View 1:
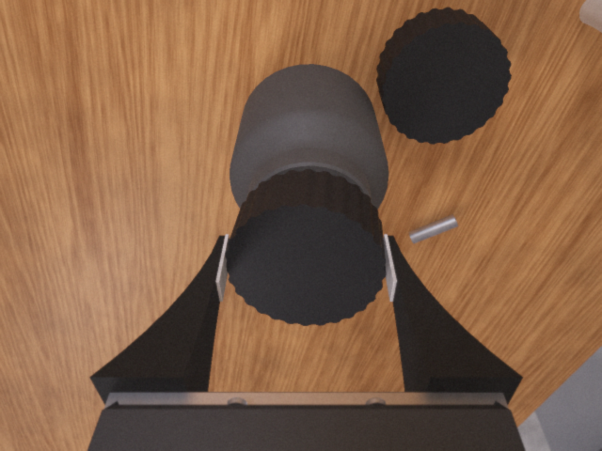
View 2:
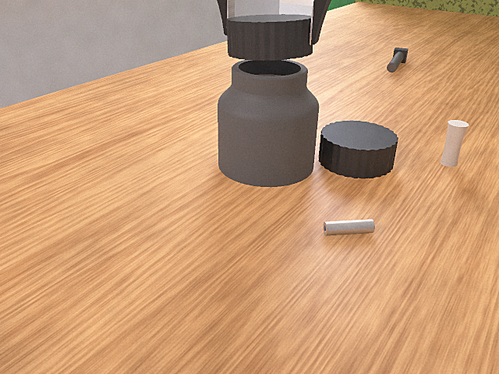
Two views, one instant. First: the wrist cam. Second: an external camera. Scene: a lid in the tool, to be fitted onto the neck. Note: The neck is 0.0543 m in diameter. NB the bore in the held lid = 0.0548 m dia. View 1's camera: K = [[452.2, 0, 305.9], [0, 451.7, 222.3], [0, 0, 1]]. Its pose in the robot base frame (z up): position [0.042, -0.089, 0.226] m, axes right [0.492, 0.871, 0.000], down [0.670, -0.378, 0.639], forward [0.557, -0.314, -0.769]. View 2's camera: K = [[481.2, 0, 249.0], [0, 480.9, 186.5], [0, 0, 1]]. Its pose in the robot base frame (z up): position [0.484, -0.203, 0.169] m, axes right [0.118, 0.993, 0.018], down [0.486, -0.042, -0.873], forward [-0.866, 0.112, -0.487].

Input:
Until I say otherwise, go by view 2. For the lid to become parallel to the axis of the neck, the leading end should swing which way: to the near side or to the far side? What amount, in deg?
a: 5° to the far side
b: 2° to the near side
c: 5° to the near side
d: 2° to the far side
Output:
a

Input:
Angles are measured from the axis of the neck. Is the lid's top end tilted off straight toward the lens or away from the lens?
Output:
Away from the lens, 5 degrees.

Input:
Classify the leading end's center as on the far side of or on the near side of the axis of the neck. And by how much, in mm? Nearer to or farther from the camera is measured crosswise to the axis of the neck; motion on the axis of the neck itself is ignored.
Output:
Far side, 0.2 mm
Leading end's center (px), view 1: [309, 232]
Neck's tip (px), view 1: [309, 217]
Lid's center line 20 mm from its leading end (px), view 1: [305, 265]
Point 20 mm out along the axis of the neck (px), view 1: [309, 250]
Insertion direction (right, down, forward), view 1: [0.00, -0.64, 0.77]
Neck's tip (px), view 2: [269, 67]
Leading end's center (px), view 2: [270, 53]
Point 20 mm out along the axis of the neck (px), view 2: [270, 38]
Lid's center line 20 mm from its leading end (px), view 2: [269, 23]
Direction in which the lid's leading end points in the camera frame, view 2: [0.03, 0.91, 0.41]
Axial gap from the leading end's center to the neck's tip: 9.7 mm
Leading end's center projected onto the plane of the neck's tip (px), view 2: [269, 67]
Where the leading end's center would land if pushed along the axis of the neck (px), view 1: [309, 217]

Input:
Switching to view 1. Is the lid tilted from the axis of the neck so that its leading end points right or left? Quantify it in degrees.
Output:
Right, 4°

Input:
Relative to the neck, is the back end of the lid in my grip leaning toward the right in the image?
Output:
No
